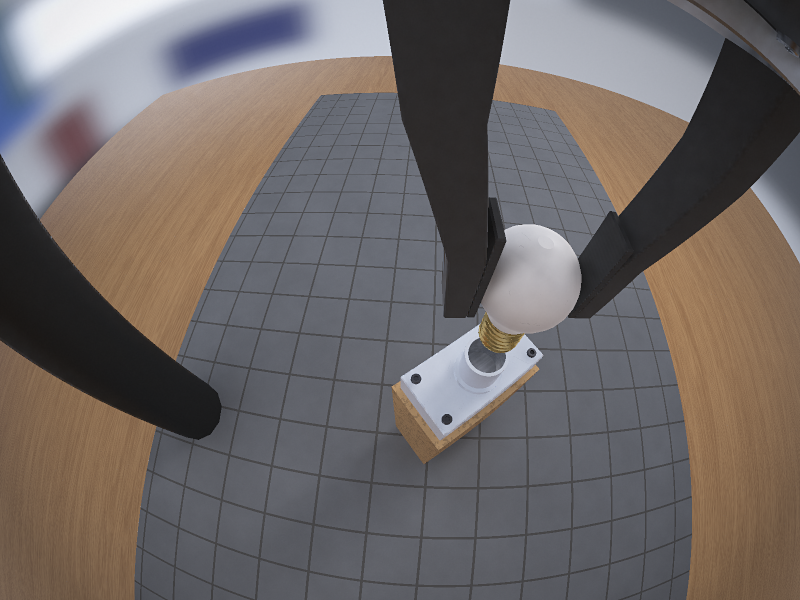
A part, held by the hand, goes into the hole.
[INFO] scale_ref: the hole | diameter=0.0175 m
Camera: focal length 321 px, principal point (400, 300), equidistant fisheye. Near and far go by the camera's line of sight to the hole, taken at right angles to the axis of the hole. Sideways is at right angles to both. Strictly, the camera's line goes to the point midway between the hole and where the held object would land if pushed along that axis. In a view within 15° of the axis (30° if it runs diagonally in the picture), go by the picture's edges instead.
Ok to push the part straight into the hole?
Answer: Yes. It's lined up and straight, so slide it straight in.
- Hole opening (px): (487, 354)
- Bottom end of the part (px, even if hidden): (498, 334)
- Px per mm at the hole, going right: 2.2
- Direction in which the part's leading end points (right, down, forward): [0.01, 0.54, 0.84]
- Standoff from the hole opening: 19.5 mm
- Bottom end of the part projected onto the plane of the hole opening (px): (487, 354)
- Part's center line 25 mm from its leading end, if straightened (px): (517, 300)
